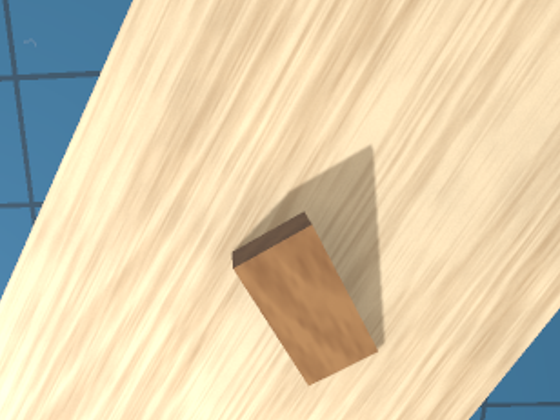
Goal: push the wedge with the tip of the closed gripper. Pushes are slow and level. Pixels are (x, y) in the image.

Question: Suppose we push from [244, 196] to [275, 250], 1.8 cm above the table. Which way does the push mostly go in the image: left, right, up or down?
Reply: down

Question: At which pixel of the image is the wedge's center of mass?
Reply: [298, 290]

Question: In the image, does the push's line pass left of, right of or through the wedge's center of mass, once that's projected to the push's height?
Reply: Through it

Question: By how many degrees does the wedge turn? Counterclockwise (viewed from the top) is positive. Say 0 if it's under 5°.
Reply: 0
